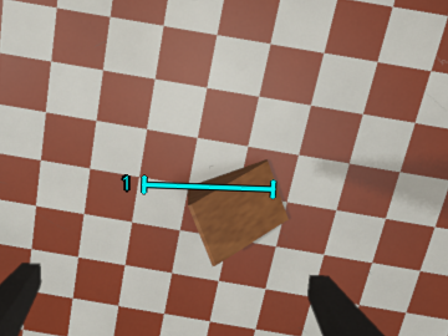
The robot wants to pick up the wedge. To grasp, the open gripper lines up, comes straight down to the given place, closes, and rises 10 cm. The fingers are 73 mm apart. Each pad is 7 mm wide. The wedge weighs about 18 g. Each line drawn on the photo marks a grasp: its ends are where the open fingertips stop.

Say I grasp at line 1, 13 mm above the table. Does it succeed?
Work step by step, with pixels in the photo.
Open fingertips: [144, 184] and [273, 189]
Way in: clear.
The fingers overlap it by 13 mm from their tips.
They meet a corner or a slope.
That's too steep for friction to hold.
Answer: No.
